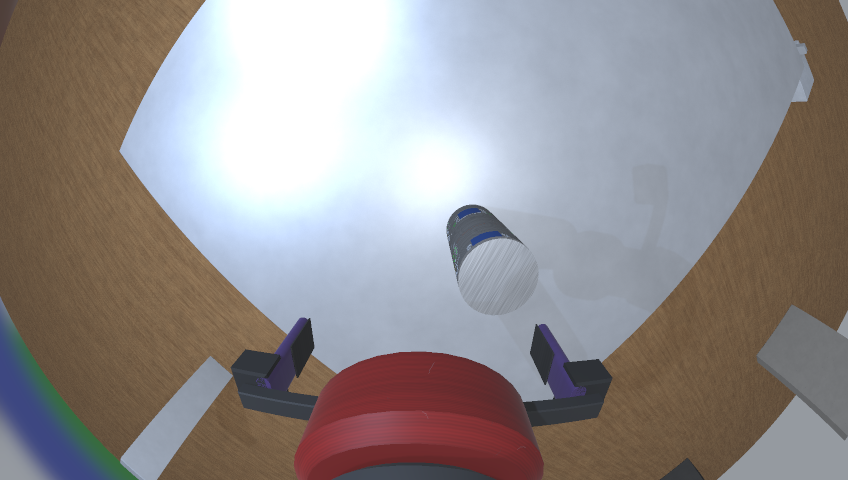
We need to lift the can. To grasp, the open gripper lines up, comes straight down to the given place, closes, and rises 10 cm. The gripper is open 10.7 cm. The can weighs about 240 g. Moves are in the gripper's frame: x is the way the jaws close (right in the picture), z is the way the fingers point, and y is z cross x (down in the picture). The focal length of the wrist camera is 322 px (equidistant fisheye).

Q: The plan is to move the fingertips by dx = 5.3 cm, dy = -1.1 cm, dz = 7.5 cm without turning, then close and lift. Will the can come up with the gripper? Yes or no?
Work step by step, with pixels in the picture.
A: Open fingertips: (423, 265) and (572, 267)
Their height above the table: 11.8 cm
Way in: clear.
The fingers overlap it by 1.6 cm from their tips.
Width at the pads: 5.3 cm
Once gripped, the pads press on it head-on.
Weight: about 240 g
Center of mass: (482, 248), 0.2 cm horizontally from the middle of where it's gripped
The pads can hold that.
Answer: Yes

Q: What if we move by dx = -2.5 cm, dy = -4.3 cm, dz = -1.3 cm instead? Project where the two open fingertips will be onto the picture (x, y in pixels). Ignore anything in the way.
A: (240, 254) and (498, 263)

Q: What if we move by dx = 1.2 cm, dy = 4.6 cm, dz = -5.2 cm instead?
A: (322, 479) and (564, 477)
